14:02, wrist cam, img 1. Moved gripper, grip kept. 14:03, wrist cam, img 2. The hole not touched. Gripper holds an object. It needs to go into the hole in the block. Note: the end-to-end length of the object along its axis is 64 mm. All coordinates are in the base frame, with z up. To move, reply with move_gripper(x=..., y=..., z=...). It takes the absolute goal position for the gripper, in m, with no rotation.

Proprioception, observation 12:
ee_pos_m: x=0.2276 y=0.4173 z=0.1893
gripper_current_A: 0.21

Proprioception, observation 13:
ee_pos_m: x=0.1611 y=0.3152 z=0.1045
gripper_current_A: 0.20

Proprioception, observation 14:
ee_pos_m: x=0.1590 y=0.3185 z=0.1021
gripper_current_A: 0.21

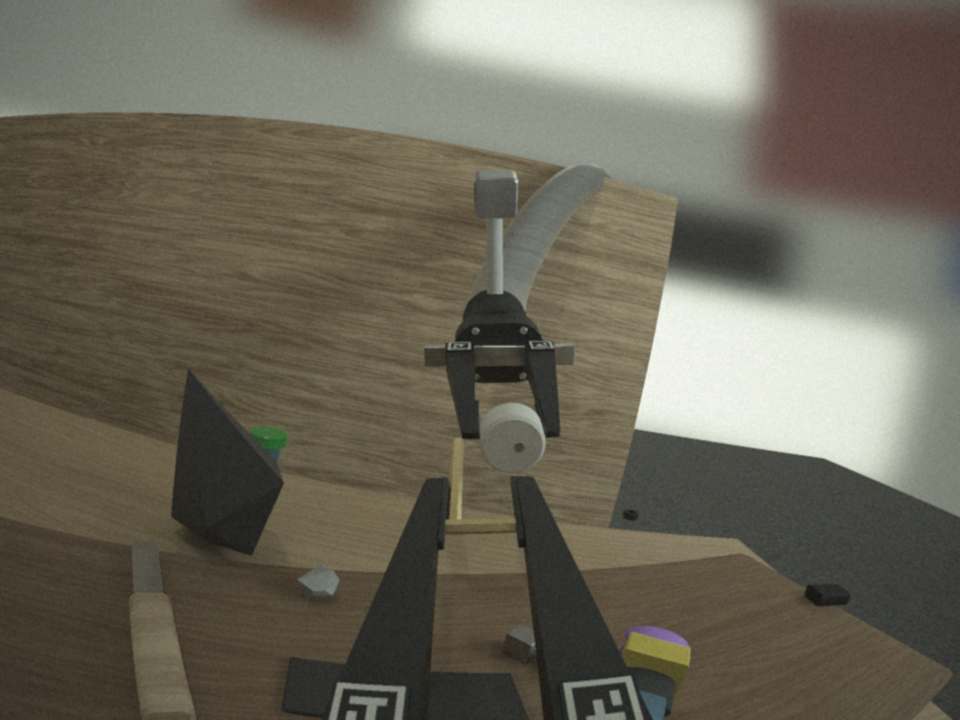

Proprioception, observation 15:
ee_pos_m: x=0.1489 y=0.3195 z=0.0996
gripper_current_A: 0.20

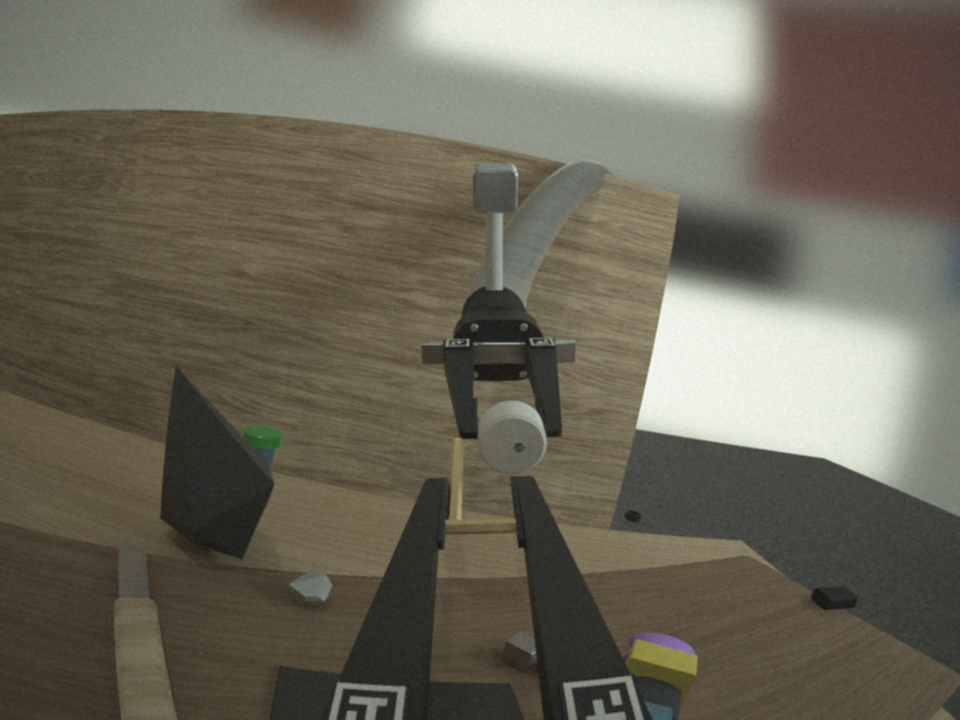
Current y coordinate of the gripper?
0.3195
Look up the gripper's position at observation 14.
x=0.1590 y=0.3185 z=0.1021
